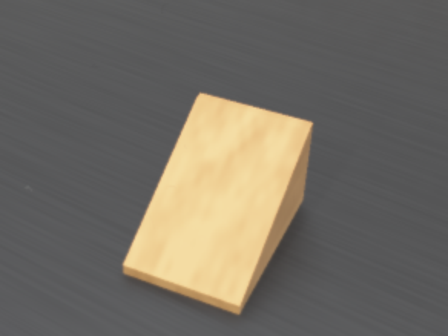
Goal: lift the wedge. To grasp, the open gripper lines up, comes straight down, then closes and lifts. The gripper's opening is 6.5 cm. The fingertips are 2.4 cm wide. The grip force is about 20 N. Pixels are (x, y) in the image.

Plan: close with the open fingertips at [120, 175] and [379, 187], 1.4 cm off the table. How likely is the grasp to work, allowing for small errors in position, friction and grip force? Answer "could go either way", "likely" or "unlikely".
could go either way
